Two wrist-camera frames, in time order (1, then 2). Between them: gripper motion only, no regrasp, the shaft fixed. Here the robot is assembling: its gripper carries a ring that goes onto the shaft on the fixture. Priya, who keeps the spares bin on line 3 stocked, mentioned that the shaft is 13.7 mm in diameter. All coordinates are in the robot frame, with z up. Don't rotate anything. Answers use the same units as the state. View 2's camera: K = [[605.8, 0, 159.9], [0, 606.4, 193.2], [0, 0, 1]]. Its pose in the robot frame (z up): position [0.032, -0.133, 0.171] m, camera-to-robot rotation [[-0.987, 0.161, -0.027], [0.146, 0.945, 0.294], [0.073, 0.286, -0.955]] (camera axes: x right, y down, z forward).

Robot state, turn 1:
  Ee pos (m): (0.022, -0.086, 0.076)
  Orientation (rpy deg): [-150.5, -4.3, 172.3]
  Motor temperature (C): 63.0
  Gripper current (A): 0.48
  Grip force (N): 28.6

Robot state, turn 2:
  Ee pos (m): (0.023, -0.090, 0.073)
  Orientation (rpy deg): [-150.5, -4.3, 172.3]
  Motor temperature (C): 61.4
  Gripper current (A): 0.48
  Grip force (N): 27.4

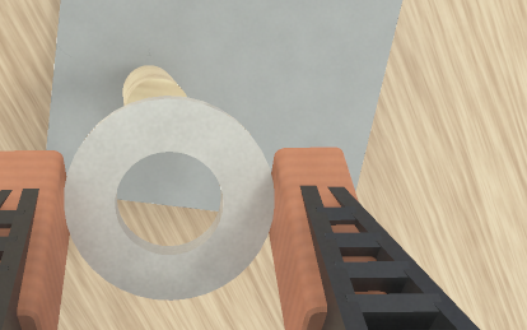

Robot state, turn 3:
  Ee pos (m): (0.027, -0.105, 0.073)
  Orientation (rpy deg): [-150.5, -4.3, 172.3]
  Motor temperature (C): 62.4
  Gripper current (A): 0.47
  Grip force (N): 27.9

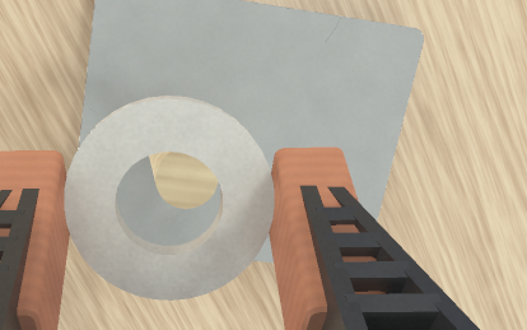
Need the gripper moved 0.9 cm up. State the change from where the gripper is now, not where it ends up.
(0.000, 0.000, 0.009)
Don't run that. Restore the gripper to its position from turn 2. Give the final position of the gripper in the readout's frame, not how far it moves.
(0.023, -0.090, 0.073)
